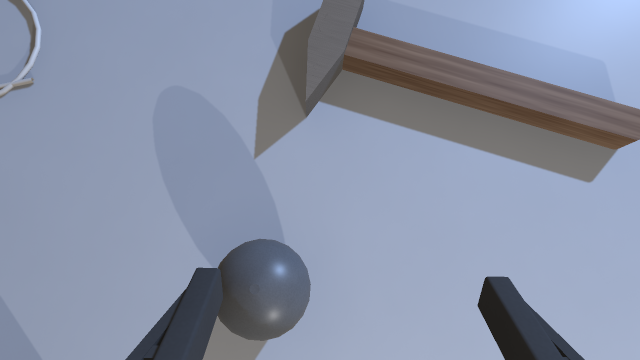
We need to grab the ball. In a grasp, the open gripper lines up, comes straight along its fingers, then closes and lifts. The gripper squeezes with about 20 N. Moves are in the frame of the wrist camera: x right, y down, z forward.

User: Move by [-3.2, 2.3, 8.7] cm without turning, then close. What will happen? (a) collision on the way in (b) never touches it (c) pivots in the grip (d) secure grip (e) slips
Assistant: e
